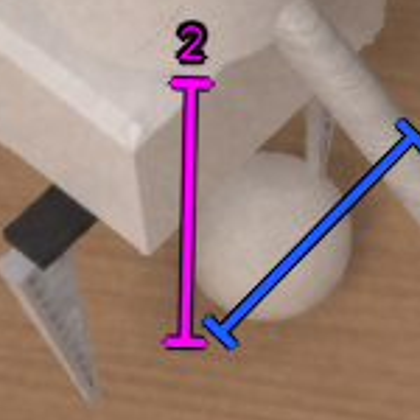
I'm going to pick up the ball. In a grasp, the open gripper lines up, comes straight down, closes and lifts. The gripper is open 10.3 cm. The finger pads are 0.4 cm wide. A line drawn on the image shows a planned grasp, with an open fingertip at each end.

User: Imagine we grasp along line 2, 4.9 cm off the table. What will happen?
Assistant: The fingers miss it, and close on air.
